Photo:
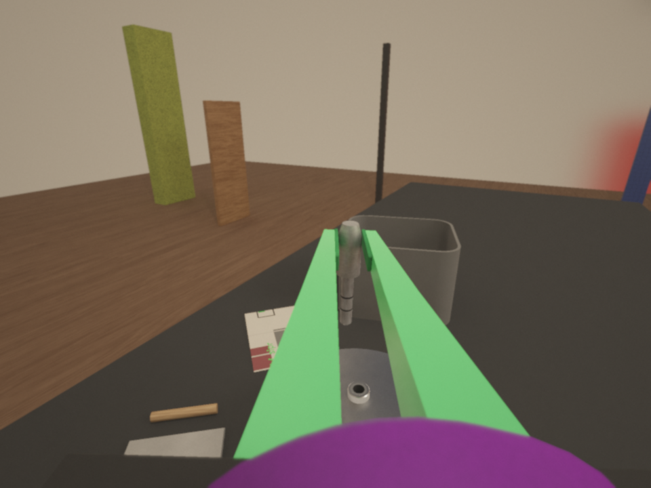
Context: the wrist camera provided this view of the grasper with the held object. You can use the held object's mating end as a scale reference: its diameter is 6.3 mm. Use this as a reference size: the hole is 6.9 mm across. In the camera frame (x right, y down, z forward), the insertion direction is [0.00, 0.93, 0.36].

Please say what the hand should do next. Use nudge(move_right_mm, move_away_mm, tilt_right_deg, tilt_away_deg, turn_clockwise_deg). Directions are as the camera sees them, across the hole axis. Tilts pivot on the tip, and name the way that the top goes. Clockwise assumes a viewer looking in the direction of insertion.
nudge(8.4, -1.7, -1, 1, 0)
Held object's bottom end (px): (345, 322)
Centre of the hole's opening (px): (358, 389)
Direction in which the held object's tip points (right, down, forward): [-0.02, 0.93, 0.37]
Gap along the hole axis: 43.7 mm
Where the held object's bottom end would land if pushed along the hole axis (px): (344, 385)
